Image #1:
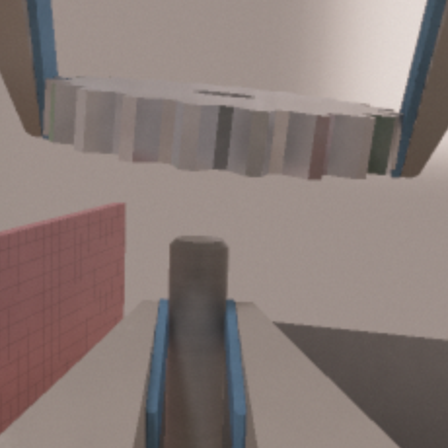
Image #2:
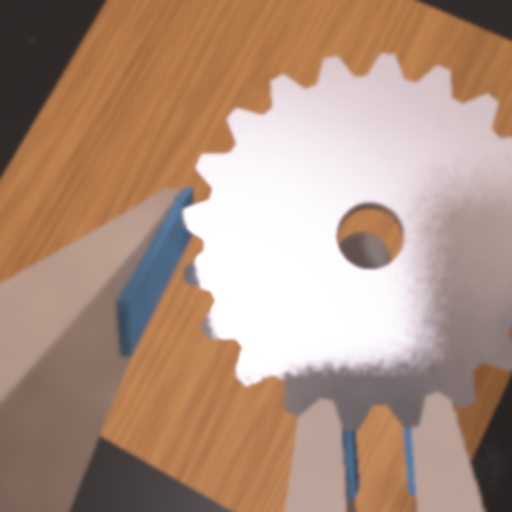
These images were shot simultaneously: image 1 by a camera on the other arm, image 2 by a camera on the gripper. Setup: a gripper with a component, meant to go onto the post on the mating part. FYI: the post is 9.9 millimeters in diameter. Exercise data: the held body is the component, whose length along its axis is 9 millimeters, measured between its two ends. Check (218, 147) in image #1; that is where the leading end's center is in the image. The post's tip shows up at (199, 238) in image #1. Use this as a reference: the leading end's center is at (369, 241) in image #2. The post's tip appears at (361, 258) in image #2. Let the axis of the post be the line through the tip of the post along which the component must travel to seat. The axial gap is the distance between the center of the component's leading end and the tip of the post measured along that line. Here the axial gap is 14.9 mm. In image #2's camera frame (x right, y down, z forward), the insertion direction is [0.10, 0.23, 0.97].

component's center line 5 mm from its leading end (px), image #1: (221, 116)
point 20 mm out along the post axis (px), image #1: (203, 115)
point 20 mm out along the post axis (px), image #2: (350, 239)
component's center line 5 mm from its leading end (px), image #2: (369, 238)
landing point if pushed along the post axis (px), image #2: (375, 256)
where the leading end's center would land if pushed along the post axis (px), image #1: (215, 238)
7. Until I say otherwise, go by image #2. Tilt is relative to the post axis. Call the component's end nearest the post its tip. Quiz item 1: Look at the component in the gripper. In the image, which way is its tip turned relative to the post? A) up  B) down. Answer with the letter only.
A
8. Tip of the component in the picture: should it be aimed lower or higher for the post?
lower
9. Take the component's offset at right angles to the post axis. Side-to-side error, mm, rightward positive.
3 mm
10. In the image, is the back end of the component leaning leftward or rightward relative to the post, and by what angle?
Rightward, 4°
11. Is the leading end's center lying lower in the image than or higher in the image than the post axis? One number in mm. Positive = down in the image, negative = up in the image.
0
